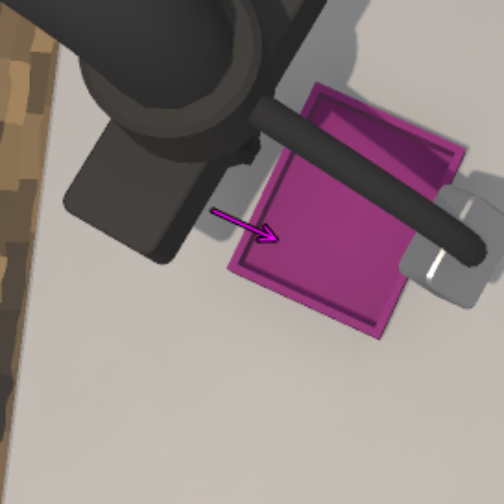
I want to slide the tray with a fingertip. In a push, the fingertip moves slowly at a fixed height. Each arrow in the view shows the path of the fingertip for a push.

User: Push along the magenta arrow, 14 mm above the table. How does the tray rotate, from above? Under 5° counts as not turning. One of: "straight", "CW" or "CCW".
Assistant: CCW
